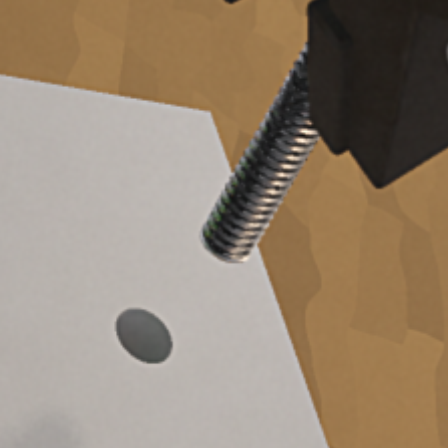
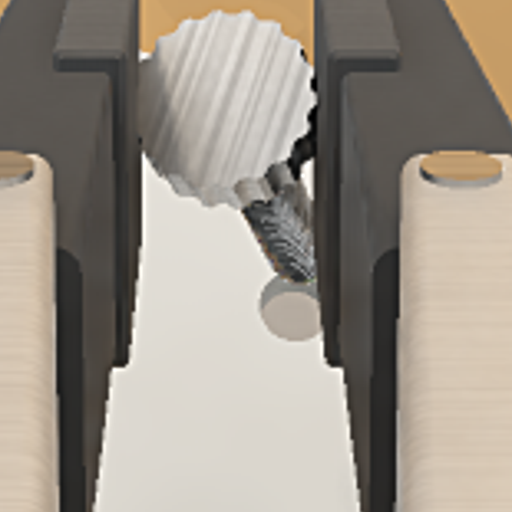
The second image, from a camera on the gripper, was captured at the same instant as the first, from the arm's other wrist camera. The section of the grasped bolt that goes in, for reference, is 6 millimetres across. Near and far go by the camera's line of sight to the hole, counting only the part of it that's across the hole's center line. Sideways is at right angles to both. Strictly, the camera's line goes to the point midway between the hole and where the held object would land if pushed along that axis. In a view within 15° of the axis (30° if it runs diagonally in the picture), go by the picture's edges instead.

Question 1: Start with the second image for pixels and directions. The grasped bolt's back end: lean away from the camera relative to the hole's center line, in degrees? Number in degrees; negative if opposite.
-1
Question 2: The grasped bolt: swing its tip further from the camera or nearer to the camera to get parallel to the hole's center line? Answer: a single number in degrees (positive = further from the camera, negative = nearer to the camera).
-1
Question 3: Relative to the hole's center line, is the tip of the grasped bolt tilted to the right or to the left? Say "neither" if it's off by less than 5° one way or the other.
right
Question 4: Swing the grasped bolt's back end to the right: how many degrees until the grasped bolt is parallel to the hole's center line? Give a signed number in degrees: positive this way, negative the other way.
+11
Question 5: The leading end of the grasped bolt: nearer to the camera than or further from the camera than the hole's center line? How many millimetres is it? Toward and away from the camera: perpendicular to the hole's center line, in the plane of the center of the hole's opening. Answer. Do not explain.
0.3 mm nearer
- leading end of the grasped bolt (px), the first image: (223, 245)
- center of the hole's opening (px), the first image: (144, 335)
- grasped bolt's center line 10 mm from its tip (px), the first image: (265, 173)
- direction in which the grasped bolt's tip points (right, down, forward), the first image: [-0.43, 0.78, 0.44]
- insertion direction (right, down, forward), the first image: [-0.55, 0.66, 0.52]
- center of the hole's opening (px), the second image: (295, 305)
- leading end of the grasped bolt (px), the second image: (301, 254)
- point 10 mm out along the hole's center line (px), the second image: (298, 275)
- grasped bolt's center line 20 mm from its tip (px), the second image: (264, 181)
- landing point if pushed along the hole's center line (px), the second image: (295, 309)
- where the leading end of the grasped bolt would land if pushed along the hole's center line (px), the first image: (142, 336)
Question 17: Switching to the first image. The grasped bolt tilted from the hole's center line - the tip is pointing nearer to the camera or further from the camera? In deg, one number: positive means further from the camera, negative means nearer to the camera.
-4
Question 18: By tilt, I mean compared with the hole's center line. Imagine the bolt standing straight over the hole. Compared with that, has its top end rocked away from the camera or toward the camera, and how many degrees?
Away from the camera, 4 degrees.
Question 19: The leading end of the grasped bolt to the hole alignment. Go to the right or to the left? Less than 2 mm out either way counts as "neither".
neither
